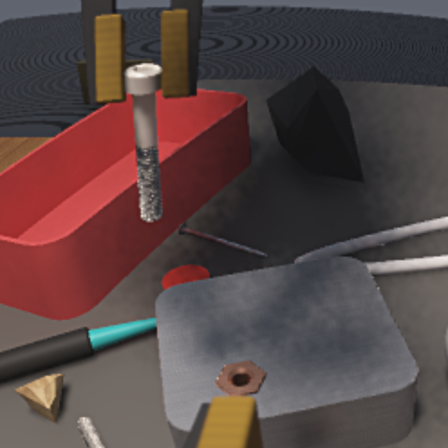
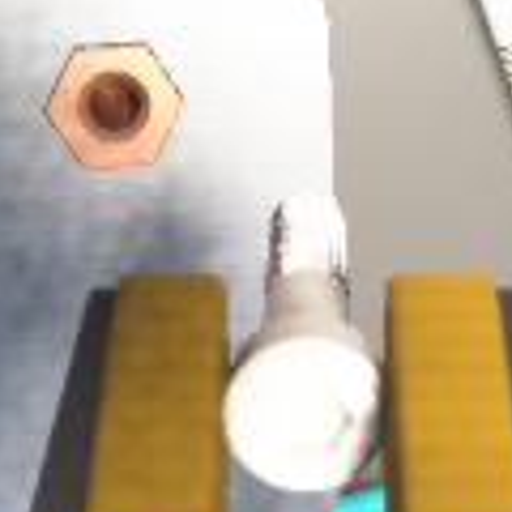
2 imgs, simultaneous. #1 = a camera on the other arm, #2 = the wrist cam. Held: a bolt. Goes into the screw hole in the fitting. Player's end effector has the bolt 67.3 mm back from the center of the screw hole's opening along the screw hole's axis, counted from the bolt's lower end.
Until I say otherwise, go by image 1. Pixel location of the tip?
(152, 216)
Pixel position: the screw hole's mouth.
(240, 376)
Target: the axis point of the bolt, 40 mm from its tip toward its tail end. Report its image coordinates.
(143, 75)
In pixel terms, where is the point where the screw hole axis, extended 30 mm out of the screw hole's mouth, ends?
(229, 307)
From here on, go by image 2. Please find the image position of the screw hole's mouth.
(114, 107)
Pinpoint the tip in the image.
(306, 225)
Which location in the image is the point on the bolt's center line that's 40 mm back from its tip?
(306, 410)
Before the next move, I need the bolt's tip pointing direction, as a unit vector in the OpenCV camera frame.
[0.00, -0.29, 0.96]
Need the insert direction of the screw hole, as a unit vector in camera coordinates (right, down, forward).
[-0.09, -0.28, 0.95]
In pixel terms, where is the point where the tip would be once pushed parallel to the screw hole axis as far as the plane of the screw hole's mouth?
(256, 81)
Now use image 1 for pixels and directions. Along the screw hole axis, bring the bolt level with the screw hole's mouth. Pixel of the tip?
(190, 391)
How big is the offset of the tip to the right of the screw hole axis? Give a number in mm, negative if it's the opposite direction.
-18
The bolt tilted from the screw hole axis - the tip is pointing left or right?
Left
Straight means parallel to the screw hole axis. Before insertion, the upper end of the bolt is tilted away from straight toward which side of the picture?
Right
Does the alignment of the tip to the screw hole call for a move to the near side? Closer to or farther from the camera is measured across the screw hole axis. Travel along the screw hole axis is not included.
No
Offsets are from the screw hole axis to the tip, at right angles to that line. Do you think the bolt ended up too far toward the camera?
Yes
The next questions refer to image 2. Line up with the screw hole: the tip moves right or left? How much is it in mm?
Left, 18 mm
